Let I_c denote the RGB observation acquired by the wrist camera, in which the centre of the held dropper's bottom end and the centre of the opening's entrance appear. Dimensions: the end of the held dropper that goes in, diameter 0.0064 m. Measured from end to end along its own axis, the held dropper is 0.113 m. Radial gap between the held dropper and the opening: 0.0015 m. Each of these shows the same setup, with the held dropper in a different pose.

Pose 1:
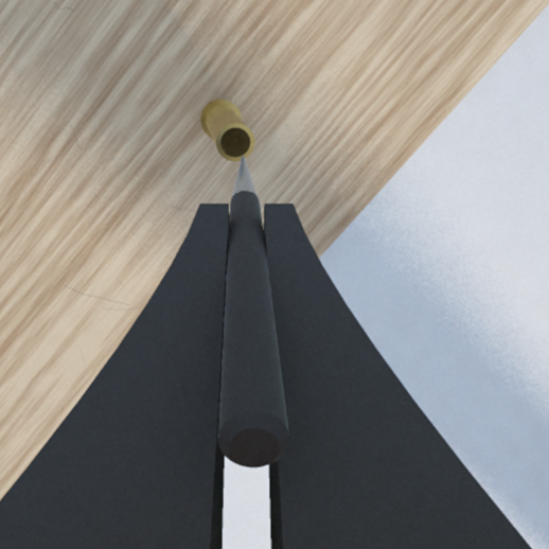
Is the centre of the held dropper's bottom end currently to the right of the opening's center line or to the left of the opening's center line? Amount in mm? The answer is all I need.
2 mm right

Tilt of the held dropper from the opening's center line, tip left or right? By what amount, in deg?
8° right

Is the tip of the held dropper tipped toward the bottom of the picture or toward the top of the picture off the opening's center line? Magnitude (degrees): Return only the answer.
0°

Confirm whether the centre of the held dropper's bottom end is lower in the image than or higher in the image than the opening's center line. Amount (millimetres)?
4 mm lower

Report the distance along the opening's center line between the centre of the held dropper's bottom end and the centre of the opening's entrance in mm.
Hard to tell when looking along the axis: about 0 to 17 mm. A side view would settle it.

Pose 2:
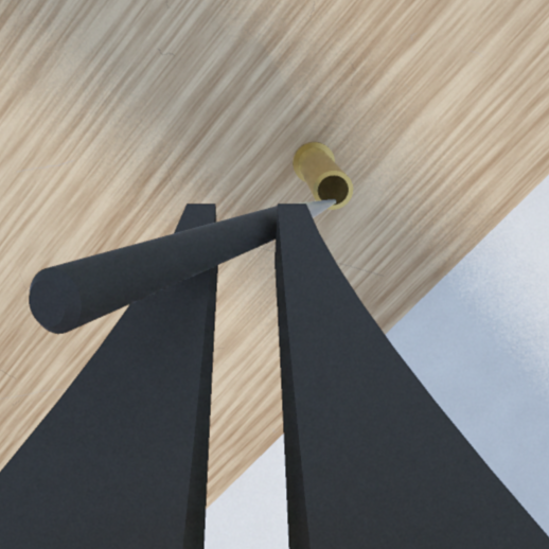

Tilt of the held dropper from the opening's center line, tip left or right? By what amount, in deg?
23° right

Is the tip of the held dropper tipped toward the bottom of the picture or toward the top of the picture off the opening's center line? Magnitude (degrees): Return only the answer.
9° down

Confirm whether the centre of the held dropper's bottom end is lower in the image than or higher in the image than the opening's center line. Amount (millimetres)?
3 mm lower

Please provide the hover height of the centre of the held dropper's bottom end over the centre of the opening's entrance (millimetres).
2

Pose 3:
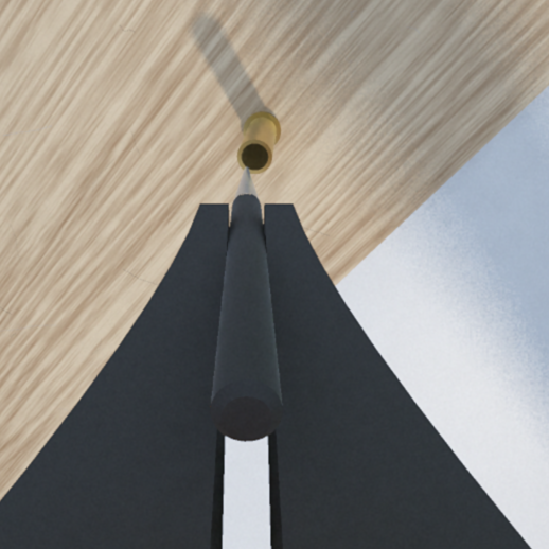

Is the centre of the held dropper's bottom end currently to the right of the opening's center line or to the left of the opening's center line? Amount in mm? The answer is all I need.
1 mm left

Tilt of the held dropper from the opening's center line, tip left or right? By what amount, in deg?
5° left

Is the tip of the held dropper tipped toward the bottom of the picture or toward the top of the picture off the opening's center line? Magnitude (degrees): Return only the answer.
4° down

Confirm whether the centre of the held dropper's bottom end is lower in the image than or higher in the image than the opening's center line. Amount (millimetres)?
1 mm higher

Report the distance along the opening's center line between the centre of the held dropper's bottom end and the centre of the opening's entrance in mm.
Hard to tell when looking along the axis: about 13 to 31 mm. A side view would settle it.

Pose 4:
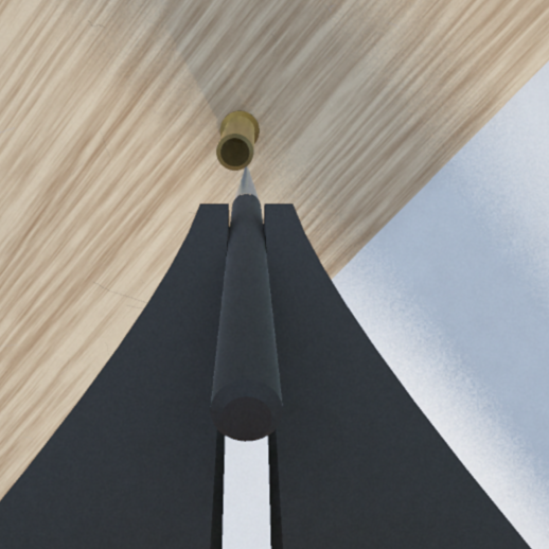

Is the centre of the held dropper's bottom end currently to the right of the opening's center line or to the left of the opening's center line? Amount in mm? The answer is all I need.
4 mm right

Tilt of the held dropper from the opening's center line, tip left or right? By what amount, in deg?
1° left

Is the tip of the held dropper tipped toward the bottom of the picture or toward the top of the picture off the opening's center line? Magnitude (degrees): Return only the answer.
2° down

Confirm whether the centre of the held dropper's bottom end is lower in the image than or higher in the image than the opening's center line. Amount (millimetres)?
3 mm lower

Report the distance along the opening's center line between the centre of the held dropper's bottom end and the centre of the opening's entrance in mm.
Hard to tell when looking along the axis: about 4 to 21 mm. A side view would settle it.
